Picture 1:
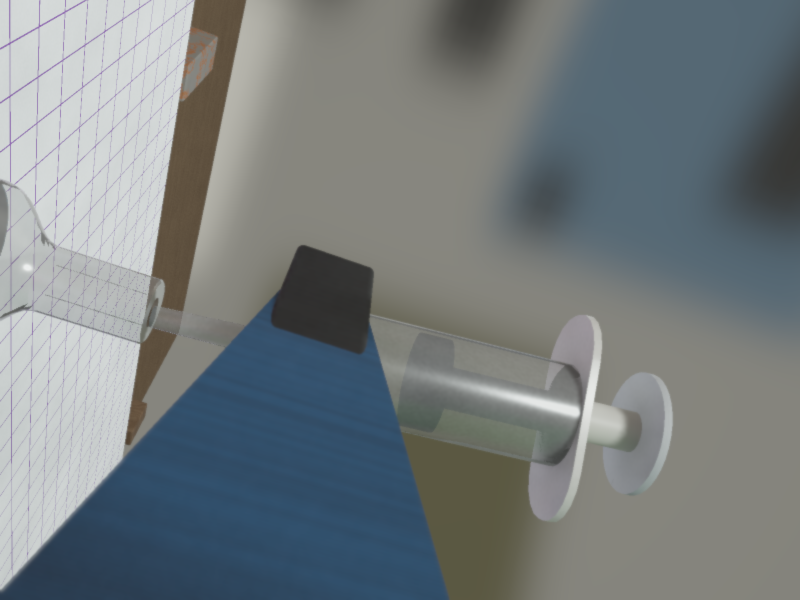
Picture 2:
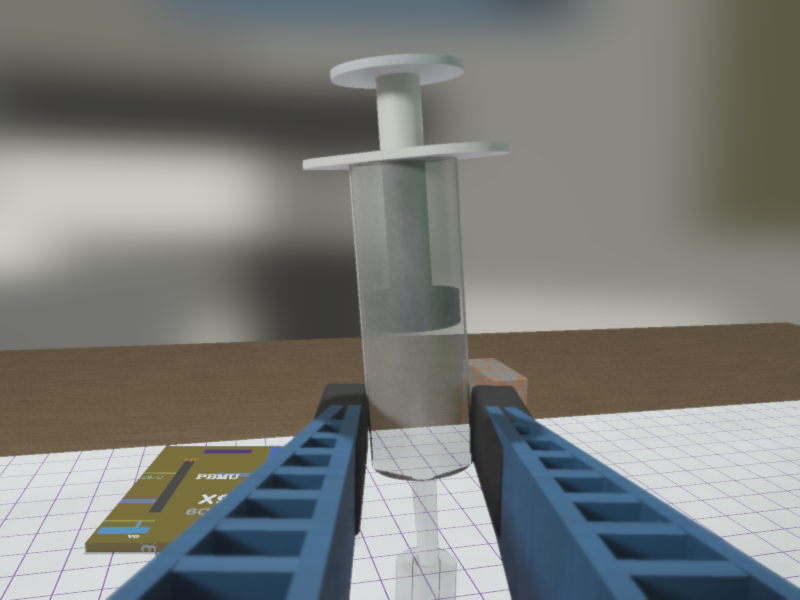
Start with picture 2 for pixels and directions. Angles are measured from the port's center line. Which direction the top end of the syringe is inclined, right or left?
It is inclined to the left.
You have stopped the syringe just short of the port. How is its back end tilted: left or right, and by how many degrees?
Left, 5°
